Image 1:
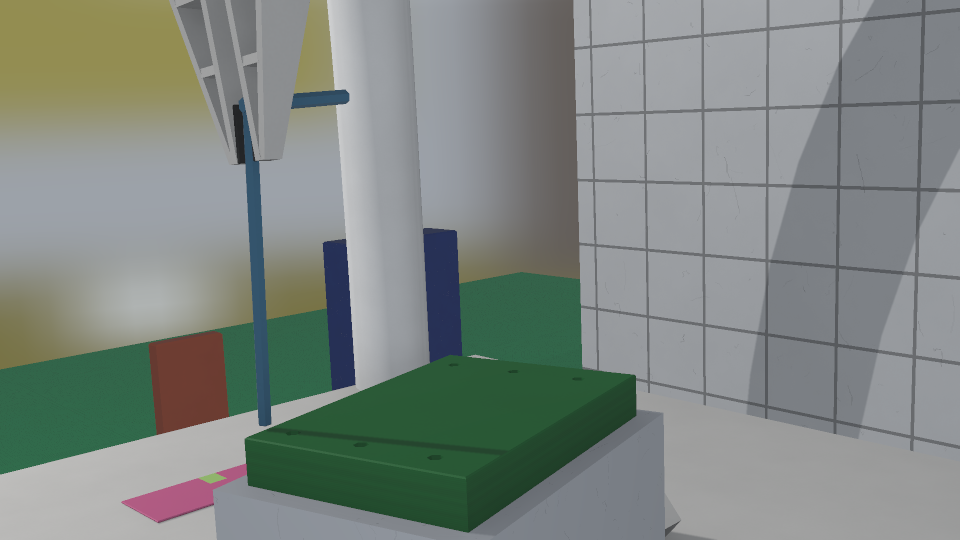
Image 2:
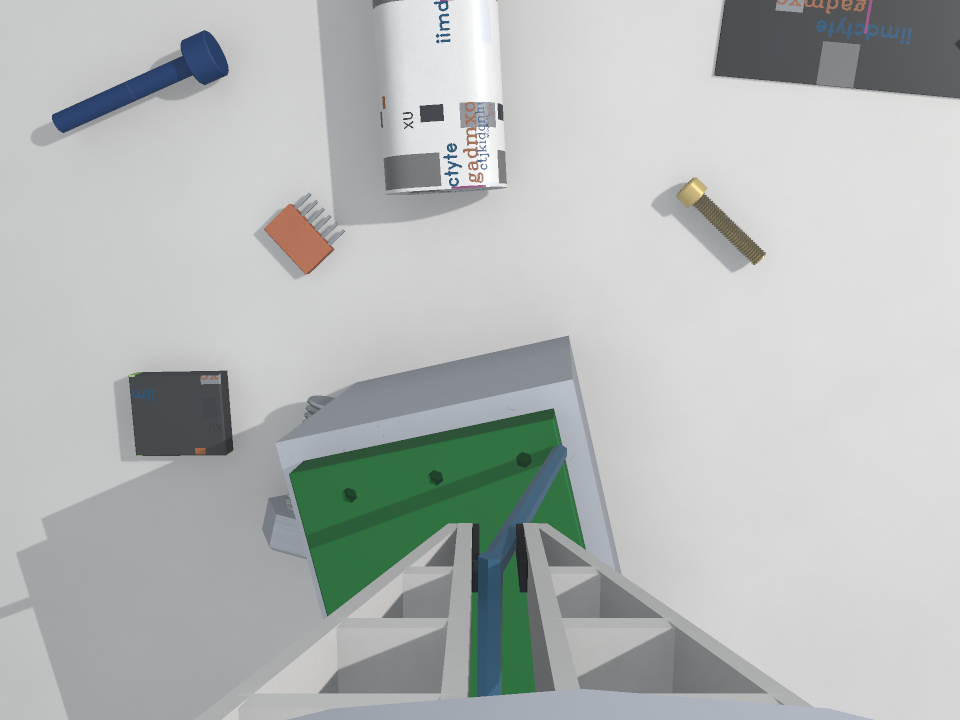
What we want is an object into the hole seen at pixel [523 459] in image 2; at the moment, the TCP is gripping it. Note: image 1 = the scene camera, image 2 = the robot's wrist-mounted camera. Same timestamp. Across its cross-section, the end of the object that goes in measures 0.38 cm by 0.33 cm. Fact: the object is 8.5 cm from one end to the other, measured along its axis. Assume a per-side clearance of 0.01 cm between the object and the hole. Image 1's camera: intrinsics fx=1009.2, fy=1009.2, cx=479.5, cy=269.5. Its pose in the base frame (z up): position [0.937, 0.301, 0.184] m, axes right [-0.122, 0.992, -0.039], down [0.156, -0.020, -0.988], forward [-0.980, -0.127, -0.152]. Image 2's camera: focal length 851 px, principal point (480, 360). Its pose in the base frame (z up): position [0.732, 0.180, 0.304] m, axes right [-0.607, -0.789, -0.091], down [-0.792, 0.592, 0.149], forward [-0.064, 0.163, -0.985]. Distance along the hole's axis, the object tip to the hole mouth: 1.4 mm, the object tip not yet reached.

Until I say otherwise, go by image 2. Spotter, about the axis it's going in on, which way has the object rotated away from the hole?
Clockwise
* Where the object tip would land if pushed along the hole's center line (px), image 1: (265, 429)
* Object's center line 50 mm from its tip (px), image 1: (255, 239)
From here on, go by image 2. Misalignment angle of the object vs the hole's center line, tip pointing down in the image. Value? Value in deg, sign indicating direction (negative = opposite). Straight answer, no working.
3
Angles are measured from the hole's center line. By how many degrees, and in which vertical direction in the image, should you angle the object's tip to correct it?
3° up
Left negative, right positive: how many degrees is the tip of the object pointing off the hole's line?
7°
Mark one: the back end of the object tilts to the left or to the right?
left
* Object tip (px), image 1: (265, 423)
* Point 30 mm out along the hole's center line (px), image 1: (285, 319)
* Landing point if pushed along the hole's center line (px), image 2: (560, 450)
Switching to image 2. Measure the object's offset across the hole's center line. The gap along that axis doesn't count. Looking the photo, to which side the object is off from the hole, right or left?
Right
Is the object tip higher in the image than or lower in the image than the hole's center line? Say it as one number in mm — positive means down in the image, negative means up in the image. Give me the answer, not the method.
-2.6
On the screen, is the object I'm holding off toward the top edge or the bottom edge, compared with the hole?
top
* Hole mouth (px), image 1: (293, 433)
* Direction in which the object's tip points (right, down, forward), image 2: [0.21, -0.10, 0.97]
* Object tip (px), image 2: (560, 451)
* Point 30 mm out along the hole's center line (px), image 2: (517, 498)
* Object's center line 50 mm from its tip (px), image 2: (527, 506)
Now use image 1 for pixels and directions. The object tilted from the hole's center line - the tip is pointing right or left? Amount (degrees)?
Left, 1°
